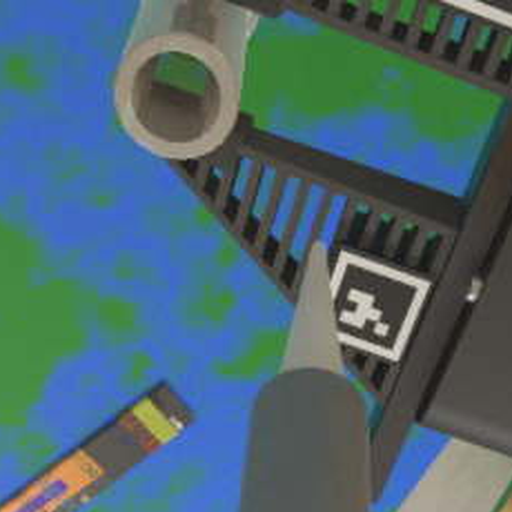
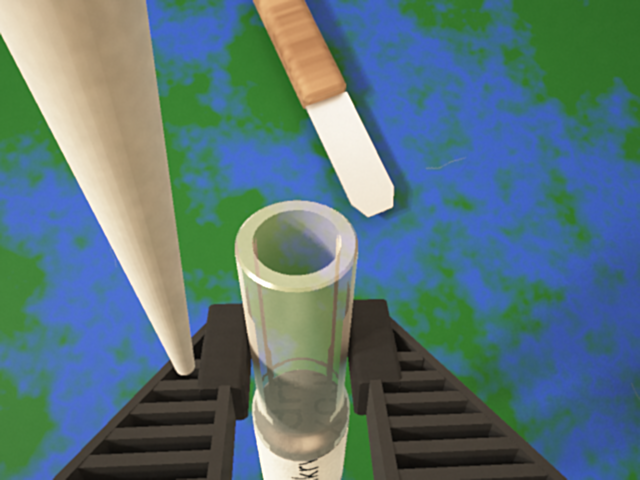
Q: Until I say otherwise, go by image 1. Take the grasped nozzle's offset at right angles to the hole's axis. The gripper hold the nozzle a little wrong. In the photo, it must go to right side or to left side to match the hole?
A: Left side

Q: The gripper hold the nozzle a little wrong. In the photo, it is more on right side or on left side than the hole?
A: Right side

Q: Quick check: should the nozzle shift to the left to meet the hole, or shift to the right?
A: It should shift to the left.

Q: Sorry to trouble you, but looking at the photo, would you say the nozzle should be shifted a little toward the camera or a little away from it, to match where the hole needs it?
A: toward

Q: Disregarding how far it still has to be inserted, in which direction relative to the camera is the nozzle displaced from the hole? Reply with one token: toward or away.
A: away

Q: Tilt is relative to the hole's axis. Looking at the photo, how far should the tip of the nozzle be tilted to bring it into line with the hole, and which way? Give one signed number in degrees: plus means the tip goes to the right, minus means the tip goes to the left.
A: -2°

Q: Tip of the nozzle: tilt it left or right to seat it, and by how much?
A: Left by 2°

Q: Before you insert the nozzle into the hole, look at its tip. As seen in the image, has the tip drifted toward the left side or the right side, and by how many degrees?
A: The right side, 2 degrees
